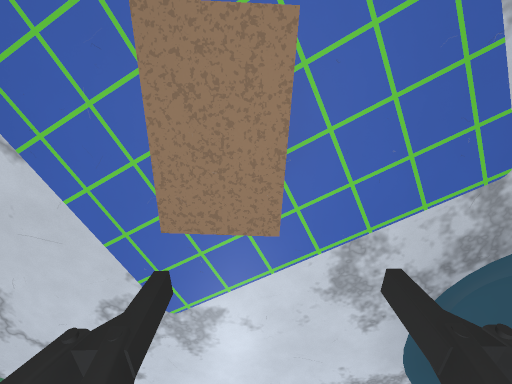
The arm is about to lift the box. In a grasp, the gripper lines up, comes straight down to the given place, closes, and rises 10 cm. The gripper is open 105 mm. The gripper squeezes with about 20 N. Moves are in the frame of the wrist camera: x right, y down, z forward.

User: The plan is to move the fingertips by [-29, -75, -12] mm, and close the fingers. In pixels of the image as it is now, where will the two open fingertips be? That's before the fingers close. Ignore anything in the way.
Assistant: [94, 122] and [333, 120]

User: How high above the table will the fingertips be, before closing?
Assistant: 46 mm

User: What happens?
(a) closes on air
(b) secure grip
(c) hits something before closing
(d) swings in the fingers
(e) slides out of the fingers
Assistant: b

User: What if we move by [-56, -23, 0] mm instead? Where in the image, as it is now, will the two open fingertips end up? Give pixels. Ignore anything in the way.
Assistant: [59, 235] and [270, 233]

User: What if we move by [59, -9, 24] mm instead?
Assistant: [283, 251] and [457, 249]

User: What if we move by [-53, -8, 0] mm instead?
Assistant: [63, 266] and [275, 264]
